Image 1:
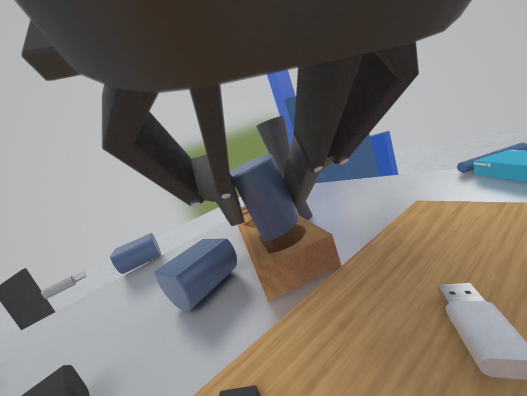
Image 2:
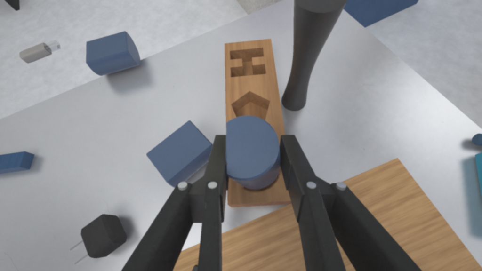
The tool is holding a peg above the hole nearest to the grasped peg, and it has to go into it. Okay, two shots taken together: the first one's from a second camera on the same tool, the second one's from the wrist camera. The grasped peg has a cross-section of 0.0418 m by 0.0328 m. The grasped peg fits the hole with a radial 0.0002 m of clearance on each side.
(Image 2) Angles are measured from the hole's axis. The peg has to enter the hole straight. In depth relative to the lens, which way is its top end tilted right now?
Toward the lens

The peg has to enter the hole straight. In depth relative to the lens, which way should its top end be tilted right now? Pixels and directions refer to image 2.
Away from the lens

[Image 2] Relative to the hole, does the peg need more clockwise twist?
No.

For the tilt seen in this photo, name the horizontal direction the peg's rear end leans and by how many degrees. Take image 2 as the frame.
Left, 7°

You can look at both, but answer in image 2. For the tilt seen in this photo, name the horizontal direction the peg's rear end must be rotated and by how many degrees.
Right, 7°

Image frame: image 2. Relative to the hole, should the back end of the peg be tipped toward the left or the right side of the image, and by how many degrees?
Toward the right side, 7 degrees
